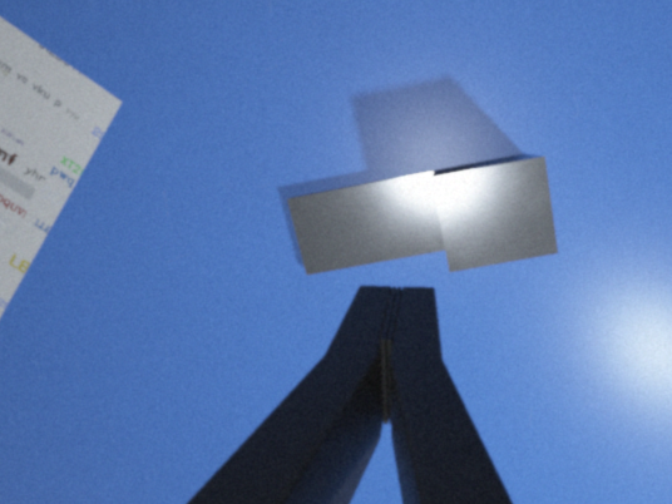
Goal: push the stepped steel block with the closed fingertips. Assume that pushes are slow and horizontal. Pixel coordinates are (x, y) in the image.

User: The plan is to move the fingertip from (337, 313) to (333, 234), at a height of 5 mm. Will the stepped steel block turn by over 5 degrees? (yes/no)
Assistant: yes
